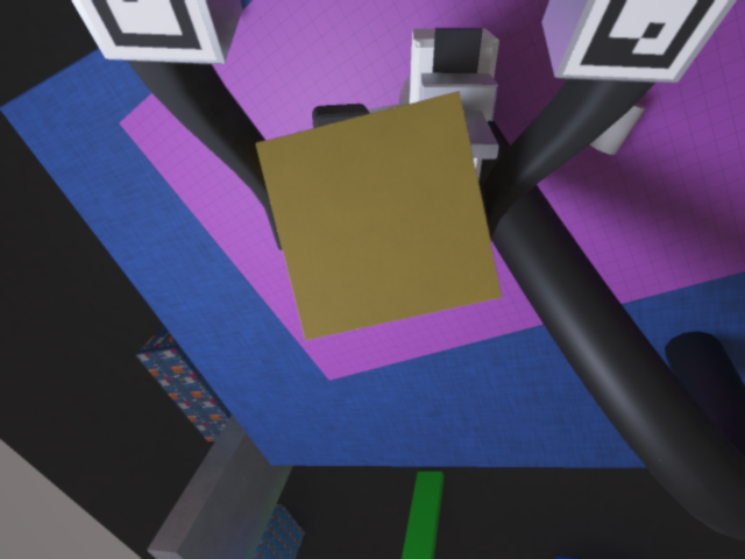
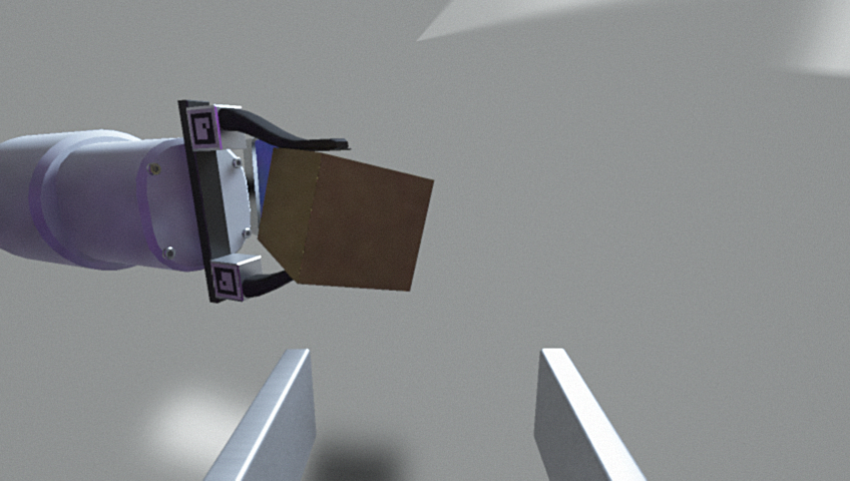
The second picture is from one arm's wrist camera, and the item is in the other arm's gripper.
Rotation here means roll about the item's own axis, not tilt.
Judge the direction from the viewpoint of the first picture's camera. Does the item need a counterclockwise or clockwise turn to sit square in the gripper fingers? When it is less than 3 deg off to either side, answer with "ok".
clockwise

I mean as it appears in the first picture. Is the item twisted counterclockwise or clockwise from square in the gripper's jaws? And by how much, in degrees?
16 deg counterclockwise

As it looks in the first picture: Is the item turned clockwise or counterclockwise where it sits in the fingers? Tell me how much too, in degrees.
16 deg counterclockwise
